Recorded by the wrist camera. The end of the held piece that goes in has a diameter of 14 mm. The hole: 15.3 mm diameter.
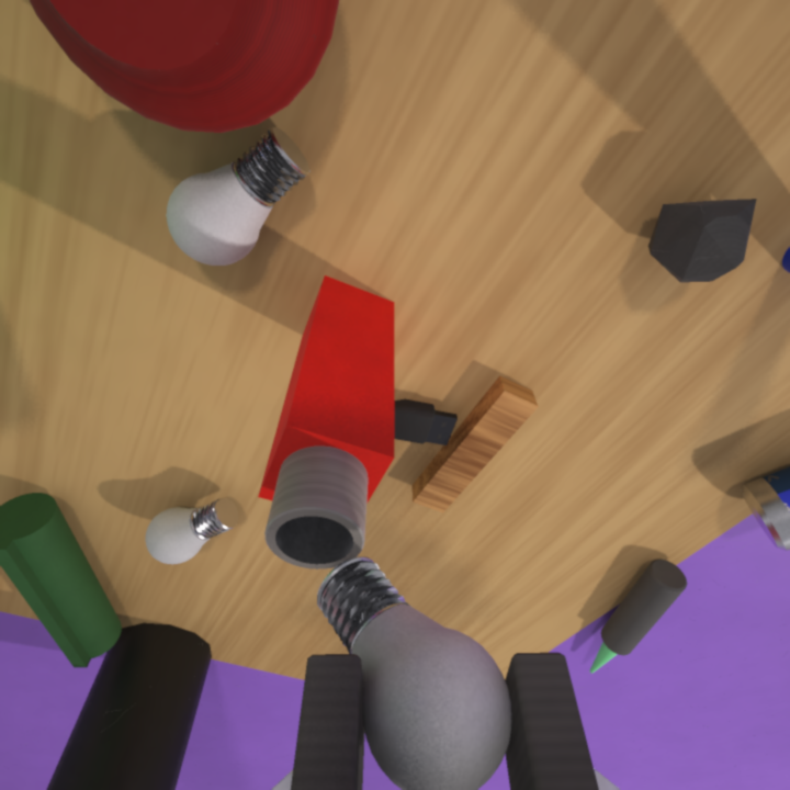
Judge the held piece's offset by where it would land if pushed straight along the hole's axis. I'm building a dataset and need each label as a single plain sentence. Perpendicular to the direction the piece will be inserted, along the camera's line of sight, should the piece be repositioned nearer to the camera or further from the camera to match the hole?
It should be repositioned nearer to the camera.
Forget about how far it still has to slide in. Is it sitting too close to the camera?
No
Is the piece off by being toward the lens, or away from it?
Away from the lens, 7 mm.
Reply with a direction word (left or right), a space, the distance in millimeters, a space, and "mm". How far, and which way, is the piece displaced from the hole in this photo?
right 7 mm
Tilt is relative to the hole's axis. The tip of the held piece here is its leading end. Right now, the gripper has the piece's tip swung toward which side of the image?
Left
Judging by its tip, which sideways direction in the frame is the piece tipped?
Left
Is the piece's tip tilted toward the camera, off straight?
No.
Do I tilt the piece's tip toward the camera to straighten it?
Yes.
